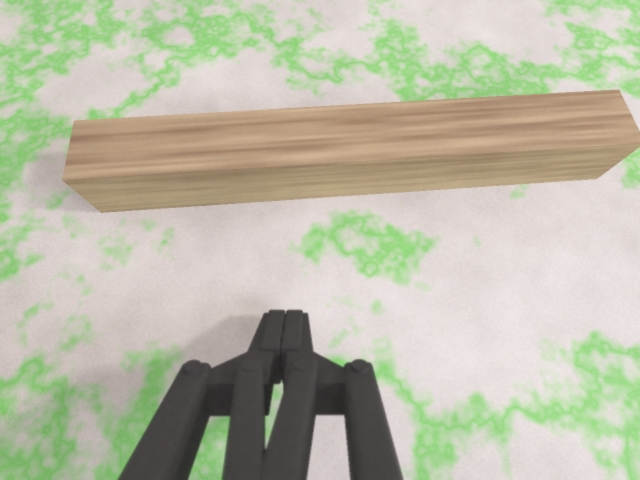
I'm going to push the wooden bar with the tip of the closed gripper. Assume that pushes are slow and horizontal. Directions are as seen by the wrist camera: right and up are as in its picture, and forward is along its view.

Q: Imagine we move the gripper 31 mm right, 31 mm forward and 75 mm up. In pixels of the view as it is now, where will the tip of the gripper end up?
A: (363, 137)

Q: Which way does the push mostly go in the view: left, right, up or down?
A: up

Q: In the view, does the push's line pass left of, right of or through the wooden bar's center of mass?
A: Through it

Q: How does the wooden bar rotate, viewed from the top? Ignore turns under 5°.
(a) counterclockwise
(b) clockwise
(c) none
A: c
